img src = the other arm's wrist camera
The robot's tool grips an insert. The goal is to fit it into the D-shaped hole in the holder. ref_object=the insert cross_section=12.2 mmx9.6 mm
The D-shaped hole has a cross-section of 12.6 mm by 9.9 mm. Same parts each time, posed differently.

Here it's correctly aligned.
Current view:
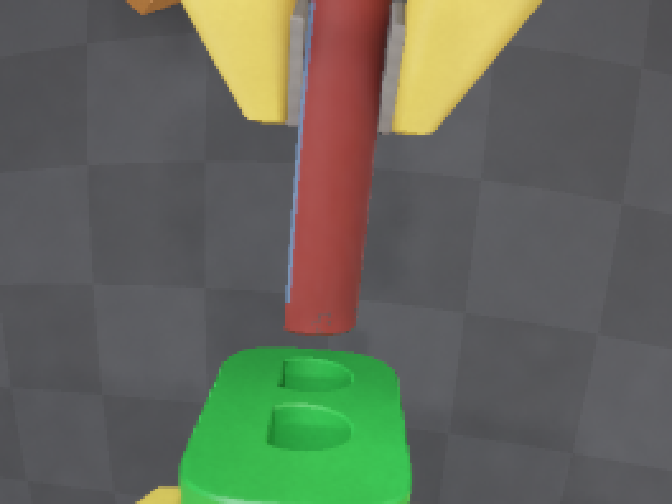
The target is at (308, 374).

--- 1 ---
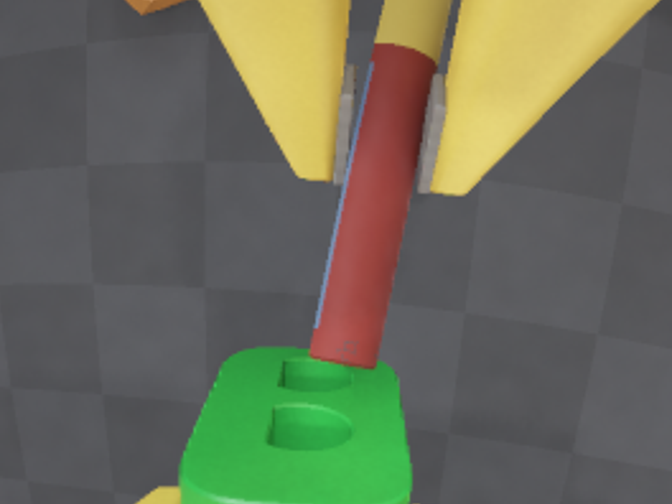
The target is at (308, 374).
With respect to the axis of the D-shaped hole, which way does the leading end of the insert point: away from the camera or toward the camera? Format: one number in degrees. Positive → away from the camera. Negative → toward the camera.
-20

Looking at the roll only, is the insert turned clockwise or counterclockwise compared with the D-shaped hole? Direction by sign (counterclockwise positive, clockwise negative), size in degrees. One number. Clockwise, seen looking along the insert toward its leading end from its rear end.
-1

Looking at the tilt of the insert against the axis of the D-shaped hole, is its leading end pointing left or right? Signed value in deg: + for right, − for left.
-6
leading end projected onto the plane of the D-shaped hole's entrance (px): (332, 376)

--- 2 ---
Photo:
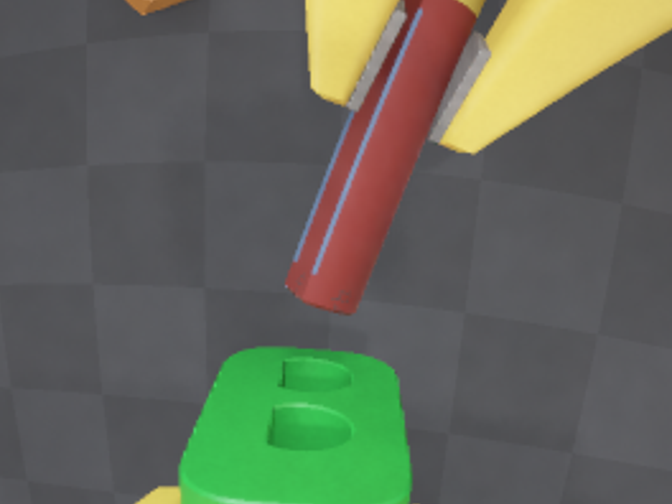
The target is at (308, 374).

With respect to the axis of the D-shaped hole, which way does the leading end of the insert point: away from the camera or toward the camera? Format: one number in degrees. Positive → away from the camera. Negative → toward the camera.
-8

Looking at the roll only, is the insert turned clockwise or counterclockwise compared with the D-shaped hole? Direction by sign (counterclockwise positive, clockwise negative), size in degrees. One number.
18

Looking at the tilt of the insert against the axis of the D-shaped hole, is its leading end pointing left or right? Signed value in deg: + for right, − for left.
-15
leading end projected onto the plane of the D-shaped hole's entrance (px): (309, 366)

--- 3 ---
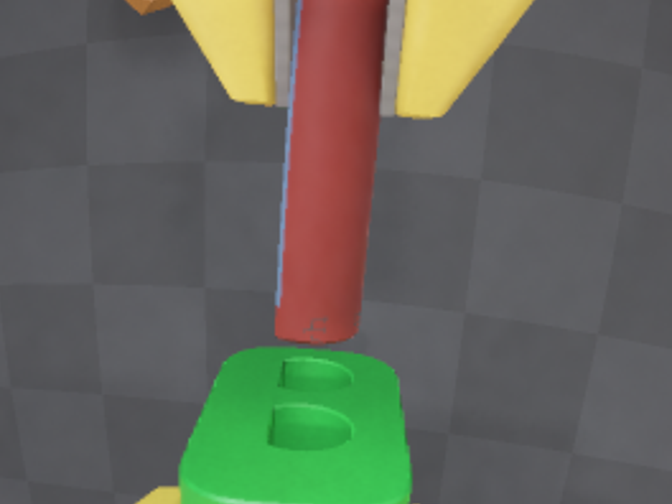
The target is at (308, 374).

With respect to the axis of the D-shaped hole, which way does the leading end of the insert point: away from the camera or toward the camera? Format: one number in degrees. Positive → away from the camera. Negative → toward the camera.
0

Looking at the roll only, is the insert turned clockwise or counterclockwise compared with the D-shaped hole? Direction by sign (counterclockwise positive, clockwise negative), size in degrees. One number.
-5

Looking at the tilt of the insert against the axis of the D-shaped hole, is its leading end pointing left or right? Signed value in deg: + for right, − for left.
0
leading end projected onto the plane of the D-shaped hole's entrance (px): (304, 403)

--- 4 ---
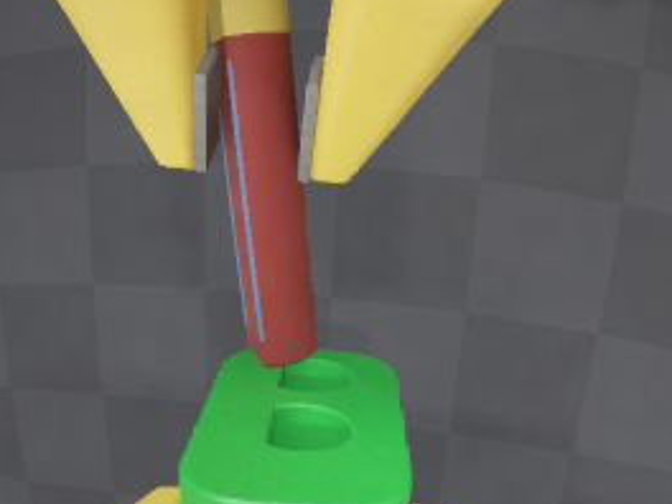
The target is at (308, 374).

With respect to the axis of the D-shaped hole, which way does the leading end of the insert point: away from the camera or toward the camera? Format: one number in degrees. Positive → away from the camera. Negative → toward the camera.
0

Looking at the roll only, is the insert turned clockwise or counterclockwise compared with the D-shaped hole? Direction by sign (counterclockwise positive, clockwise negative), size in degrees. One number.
20

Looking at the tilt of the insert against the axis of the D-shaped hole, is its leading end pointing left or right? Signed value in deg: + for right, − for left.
9
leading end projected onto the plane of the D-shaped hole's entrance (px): (278, 358)

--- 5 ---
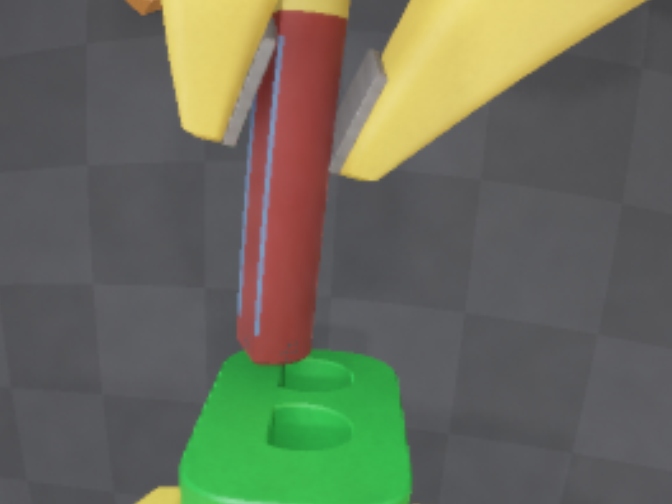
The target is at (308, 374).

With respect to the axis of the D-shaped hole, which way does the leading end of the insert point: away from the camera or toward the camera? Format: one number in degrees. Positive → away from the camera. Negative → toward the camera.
0

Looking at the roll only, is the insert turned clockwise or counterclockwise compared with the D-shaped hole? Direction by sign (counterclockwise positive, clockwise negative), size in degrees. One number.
21

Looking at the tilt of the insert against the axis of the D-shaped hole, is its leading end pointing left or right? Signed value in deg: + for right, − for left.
-1
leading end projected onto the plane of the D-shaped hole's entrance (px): (267, 370)

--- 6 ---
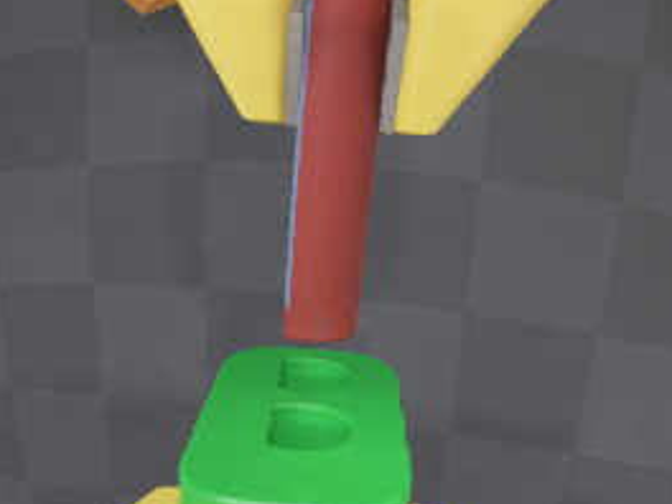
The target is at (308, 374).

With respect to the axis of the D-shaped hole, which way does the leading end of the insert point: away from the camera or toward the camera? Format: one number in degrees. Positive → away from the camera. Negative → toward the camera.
0

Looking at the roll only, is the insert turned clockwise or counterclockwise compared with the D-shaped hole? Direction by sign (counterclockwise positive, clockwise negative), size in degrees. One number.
0

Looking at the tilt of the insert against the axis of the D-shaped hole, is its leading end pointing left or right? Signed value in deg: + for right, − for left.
0
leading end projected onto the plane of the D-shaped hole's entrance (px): (307, 382)

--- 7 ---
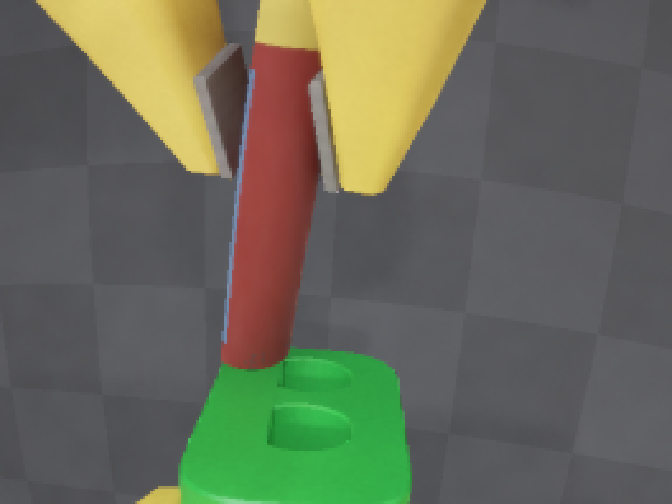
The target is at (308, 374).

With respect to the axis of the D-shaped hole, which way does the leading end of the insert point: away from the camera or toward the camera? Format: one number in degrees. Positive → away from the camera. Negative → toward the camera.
18

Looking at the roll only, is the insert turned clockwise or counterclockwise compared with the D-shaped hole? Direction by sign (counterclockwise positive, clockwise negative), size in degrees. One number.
2

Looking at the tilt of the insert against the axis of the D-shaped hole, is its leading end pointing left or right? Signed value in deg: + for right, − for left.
-4
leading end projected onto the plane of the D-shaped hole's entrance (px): (248, 357)
